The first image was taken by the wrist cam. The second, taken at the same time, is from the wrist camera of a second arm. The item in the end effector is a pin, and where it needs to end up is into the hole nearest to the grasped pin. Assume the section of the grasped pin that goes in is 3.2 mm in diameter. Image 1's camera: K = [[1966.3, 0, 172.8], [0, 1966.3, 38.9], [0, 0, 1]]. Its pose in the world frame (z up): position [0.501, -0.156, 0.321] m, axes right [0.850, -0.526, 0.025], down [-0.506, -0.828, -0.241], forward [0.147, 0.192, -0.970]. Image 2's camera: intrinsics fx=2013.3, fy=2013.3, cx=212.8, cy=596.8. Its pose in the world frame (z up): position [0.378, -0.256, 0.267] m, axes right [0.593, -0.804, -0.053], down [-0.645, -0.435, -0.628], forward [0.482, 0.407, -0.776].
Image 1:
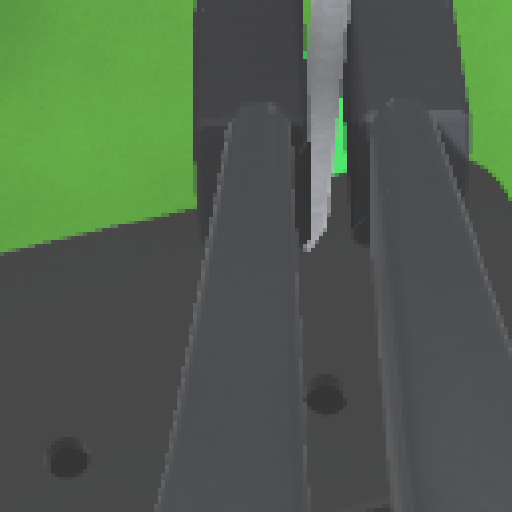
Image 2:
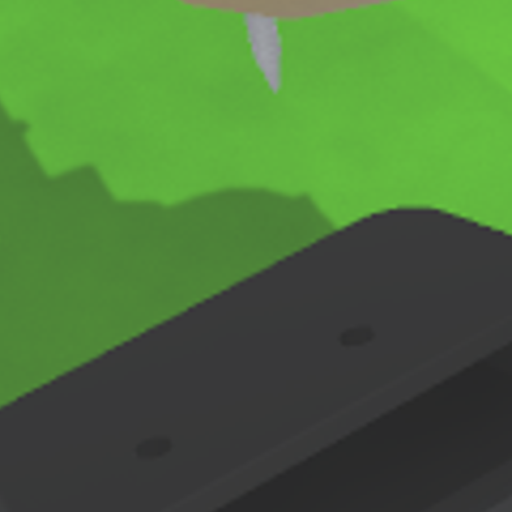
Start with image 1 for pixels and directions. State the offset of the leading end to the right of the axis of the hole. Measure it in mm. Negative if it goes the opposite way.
-2.1
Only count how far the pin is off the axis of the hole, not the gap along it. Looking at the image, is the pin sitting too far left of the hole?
Yes
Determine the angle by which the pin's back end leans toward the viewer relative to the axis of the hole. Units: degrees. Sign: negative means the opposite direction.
-5.4
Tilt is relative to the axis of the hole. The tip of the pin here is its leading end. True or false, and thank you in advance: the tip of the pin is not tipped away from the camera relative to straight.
True
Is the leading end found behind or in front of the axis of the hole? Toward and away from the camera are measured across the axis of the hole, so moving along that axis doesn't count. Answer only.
behind
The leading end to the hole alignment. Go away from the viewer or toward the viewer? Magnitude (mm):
2.0 mm toward
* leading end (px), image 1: (308, 249)
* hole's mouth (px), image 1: (326, 394)
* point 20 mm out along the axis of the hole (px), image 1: (327, 319)
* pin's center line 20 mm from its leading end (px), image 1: (318, 133)
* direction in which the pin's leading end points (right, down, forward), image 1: [0.00, 0.62, 0.78]
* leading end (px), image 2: (276, 92)
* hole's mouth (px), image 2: (356, 336)
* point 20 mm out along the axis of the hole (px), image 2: (321, 187)
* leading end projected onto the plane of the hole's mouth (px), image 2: (335, 336)
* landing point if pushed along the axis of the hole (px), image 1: (307, 377)
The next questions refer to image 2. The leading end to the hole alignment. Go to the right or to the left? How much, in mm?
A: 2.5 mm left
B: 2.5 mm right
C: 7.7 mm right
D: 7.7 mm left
B
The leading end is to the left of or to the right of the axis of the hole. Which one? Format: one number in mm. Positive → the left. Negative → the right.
2.5
